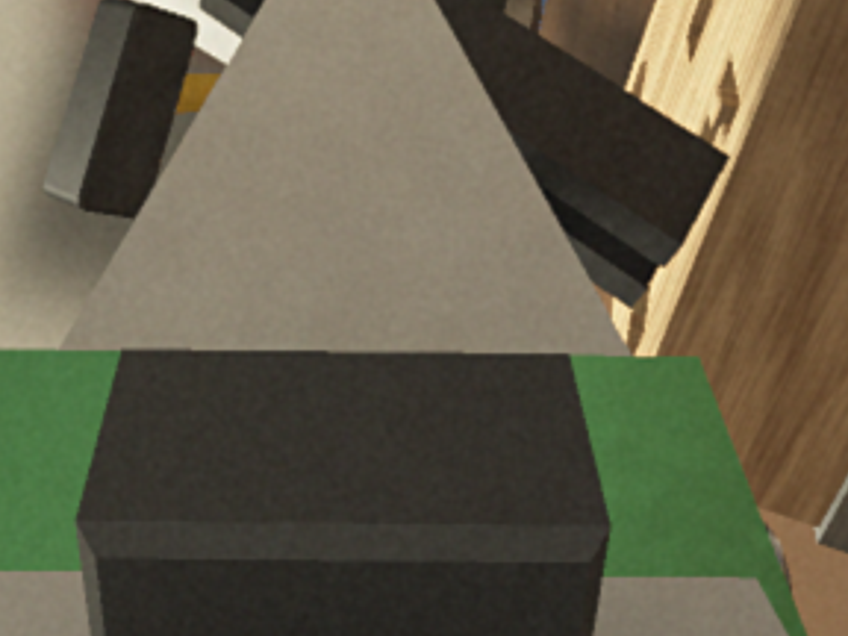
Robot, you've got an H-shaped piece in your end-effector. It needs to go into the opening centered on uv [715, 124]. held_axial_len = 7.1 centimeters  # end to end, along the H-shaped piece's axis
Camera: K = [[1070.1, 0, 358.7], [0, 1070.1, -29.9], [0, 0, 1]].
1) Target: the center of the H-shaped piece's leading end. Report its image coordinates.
[680, 233]
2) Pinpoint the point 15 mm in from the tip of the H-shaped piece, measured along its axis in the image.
[577, 164]
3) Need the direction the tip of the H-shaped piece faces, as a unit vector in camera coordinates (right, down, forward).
[0.81, 0.52, -0.28]
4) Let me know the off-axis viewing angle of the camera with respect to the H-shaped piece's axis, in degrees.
85
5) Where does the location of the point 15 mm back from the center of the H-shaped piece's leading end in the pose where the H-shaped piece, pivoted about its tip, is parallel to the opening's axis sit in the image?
[563, 198]
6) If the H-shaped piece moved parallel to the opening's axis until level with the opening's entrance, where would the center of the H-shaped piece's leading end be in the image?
[734, 249]
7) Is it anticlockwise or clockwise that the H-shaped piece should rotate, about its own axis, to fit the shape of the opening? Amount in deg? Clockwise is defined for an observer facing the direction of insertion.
19° anticlockwise
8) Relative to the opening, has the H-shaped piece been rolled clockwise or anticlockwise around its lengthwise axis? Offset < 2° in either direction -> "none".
Clockwise
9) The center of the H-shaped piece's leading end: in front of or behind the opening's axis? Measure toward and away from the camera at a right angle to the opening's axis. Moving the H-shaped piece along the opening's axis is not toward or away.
In front
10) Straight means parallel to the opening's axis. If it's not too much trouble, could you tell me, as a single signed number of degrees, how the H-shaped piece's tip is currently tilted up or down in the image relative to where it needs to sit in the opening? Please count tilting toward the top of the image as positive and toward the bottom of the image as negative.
-18°
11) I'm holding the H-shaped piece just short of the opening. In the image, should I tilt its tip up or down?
Up
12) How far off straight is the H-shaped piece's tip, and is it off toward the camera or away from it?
8°, toward the camera
